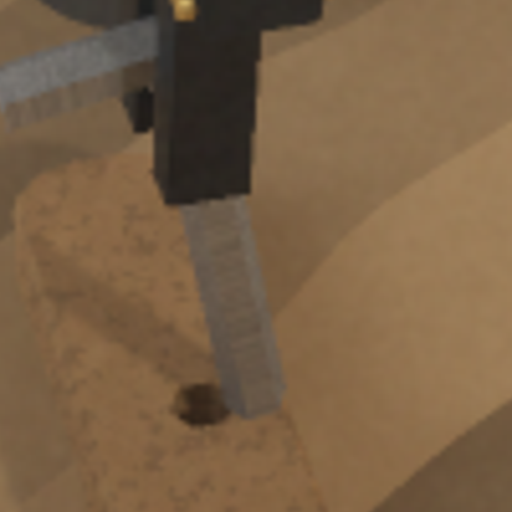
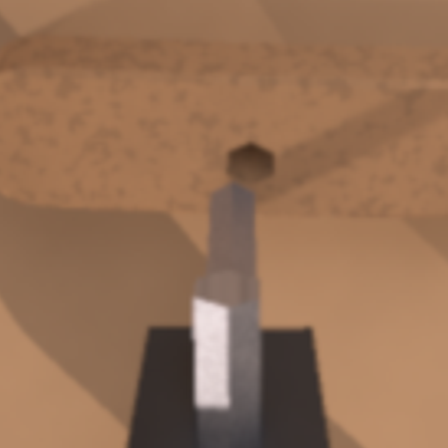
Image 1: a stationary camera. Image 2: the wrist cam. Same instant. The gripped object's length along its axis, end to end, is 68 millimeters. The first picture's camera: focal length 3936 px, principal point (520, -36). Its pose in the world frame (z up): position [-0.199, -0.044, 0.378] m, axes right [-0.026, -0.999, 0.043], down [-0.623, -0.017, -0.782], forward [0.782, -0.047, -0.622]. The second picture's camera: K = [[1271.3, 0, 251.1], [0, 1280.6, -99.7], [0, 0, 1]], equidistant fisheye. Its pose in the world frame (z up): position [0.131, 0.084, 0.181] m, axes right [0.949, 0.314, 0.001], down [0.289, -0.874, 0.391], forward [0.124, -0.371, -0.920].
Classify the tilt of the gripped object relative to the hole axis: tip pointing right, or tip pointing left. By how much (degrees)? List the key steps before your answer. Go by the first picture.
Tip at (256, 399)
30 mm back along its center line: (220, 238)
If it were straight, that would be at (256, 229)
The difference has a component of 36.4 px left
At about 8.0 px/mm, that's 36.4 / 8.0 = 4.6 mm
Its tail end leans asin(4.6 / 30) = 9° that way, so its tip points right
Final answer: 9° right

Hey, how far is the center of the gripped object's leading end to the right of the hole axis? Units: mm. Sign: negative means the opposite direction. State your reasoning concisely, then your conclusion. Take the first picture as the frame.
Tip at (256, 399), hole at (202, 405)
Gap along the axis ≈ 1.7 mm
Pushed straight in, it lands at (256, 409)
Its miss has a component of 54.2 px right
Scale that way ≈ 7.68 px/mm
Offset = 54.2 / 7.68 = 7.1 mm
Final answer: 7.1

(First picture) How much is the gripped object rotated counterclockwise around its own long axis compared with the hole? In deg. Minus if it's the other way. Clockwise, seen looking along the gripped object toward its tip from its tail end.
2
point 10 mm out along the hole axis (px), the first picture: (201, 349)
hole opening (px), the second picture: (250, 164)
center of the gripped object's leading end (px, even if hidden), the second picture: (232, 202)
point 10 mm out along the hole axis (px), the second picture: (250, 200)
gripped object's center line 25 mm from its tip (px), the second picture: (231, 281)
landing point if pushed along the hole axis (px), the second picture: (233, 196)

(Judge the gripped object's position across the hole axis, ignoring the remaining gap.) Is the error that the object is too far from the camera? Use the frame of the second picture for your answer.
Yes
